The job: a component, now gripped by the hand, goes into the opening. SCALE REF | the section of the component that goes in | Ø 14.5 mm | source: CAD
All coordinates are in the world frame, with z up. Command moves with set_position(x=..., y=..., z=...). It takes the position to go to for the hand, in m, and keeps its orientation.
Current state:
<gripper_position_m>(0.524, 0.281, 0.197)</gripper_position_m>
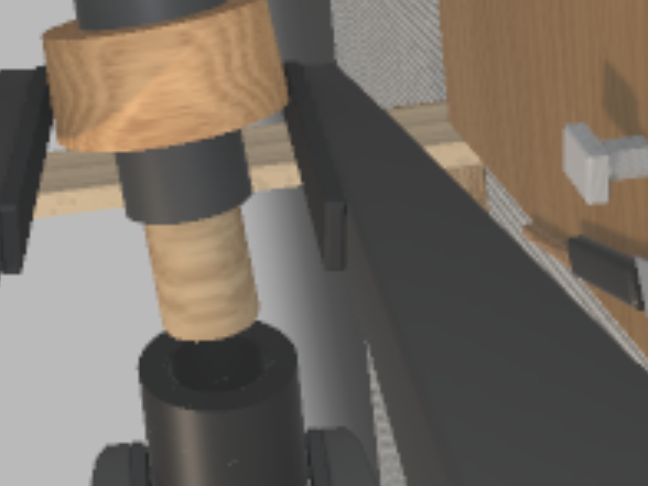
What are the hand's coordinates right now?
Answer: (0.524, 0.281, 0.197)
